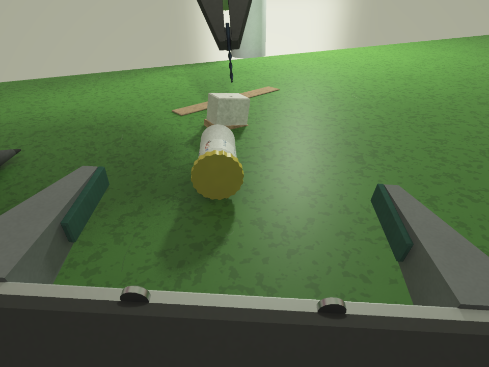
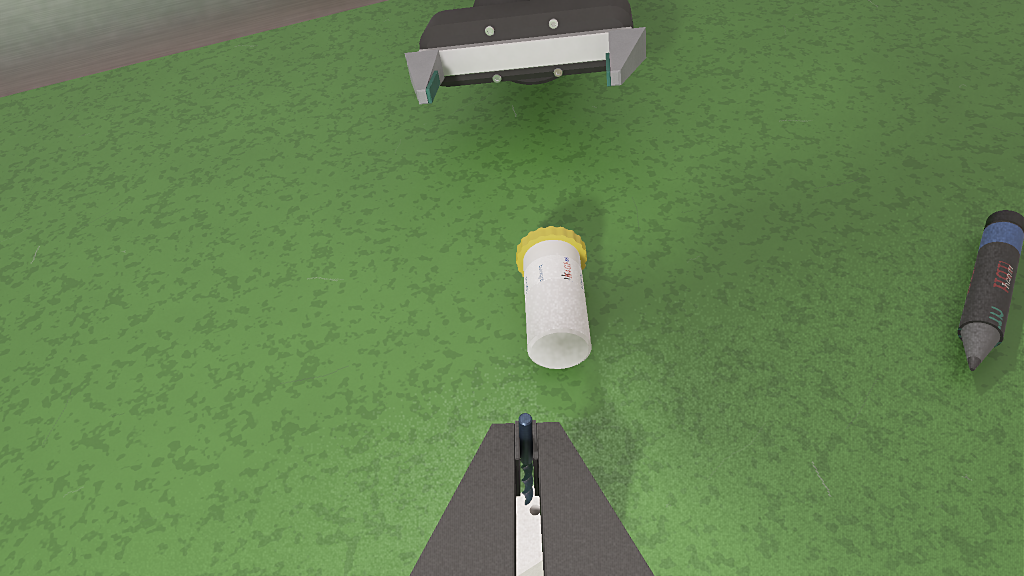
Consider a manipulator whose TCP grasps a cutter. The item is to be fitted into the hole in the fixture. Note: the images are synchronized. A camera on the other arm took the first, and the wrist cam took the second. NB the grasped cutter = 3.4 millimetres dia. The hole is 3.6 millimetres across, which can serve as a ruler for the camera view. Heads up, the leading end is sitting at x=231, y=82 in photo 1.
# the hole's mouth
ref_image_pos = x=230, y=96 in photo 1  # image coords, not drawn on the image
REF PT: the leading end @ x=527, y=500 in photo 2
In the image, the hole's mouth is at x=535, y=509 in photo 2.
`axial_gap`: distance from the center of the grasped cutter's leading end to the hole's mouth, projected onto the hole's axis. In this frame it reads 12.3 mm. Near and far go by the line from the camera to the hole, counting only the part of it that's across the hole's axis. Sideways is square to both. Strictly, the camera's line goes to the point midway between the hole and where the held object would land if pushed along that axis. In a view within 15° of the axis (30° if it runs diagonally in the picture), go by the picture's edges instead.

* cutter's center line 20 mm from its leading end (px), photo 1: x=230, y=59
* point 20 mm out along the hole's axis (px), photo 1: x=233, y=73
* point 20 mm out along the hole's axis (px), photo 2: x=521, y=483
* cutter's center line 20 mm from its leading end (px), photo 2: x=526, y=470
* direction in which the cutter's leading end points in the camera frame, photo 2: [0.03, 0.64, 0.77]
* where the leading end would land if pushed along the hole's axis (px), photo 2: x=536, y=516
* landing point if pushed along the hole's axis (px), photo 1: x=230, y=95
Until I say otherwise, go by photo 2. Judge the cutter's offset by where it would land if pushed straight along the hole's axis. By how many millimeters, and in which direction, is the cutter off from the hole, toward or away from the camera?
1.9 mm toward the camera
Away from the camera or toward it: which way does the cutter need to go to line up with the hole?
away
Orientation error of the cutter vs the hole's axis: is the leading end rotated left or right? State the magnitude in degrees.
10 degrees left
